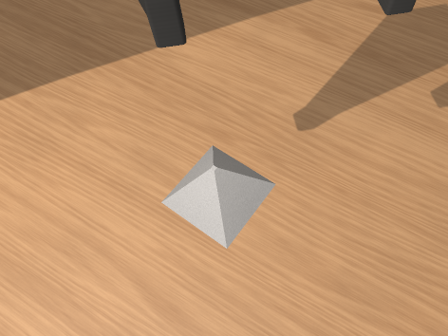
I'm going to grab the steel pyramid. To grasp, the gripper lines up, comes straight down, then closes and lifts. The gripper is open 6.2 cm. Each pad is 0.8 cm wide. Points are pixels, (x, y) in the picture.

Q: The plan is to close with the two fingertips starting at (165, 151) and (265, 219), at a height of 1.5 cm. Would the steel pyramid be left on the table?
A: Yes
